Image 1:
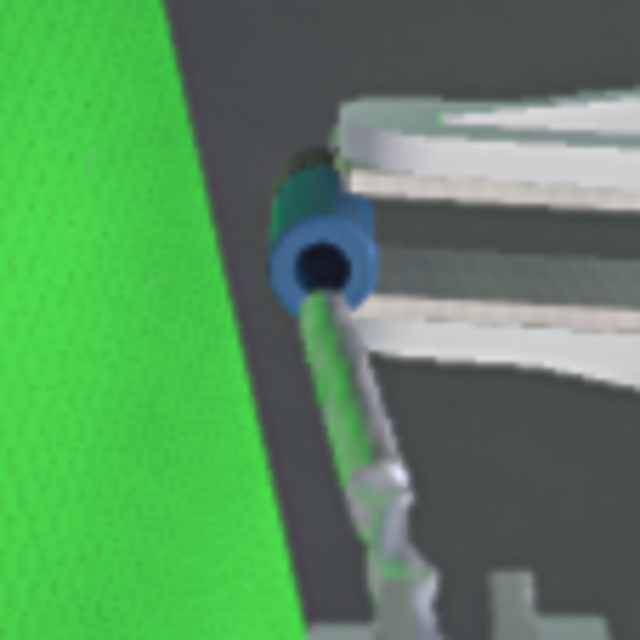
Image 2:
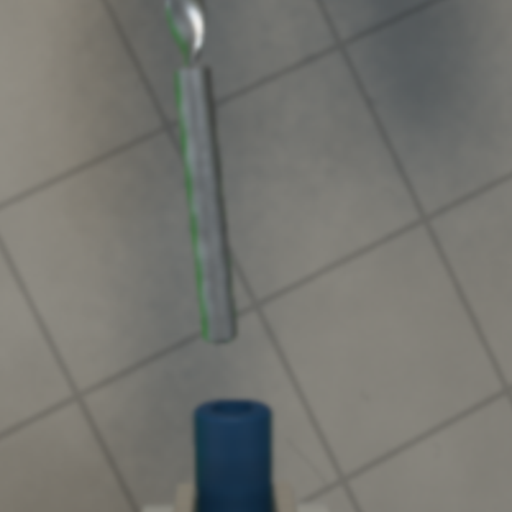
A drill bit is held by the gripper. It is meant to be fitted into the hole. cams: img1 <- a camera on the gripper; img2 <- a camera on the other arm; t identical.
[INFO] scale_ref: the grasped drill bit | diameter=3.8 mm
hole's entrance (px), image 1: [322, 270]
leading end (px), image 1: [323, 312]
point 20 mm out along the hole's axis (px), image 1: [322, 355]
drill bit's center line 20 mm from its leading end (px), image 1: [360, 433]
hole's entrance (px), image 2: [232, 407]
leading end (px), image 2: [221, 339]
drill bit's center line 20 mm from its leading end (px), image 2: [200, 147]
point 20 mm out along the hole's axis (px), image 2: [227, 219]
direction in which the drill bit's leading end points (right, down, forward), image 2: [0.11, 0.96, 0.26]
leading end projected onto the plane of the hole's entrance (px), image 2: [222, 408]
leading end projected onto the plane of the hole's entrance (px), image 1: [323, 282]
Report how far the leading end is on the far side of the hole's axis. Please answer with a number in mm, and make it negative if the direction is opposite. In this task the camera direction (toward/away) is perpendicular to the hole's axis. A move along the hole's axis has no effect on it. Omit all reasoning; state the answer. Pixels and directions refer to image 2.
0
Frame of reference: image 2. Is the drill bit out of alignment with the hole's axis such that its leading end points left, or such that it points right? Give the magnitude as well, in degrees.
4 degrees right
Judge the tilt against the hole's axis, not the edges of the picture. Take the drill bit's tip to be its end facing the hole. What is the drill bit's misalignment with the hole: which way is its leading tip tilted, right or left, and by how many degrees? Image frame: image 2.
Right, 4 degrees
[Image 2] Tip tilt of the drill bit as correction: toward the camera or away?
As correction, the tip should be tilted 7° toward the camera.
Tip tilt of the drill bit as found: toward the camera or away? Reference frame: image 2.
As found, the tip is tilted 7° away from the camera.
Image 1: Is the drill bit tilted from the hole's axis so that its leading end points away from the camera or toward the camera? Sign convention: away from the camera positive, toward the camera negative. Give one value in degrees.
-5
